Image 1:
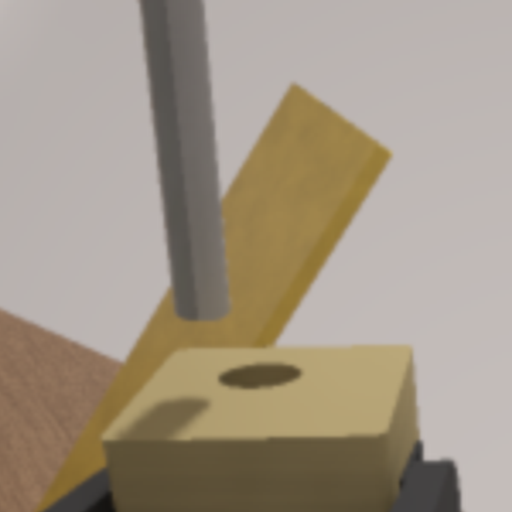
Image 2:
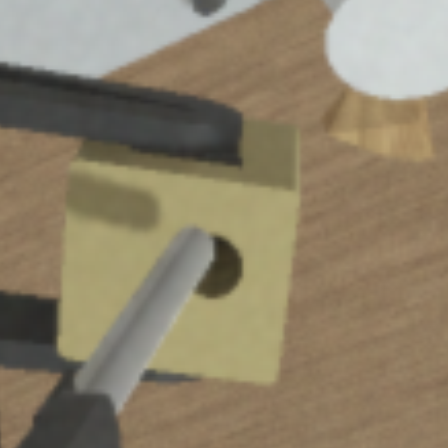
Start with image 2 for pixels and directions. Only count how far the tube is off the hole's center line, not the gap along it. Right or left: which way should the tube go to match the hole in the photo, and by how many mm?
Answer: Right, 3 mm
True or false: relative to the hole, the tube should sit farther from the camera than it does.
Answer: True
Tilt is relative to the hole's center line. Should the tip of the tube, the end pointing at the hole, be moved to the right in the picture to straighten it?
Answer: No
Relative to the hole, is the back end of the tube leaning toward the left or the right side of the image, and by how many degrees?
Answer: Toward the left side, 8.3 degrees
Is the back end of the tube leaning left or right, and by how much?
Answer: Left, 8.3°
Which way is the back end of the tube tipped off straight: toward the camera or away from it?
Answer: The back end is tipped away from the camera.
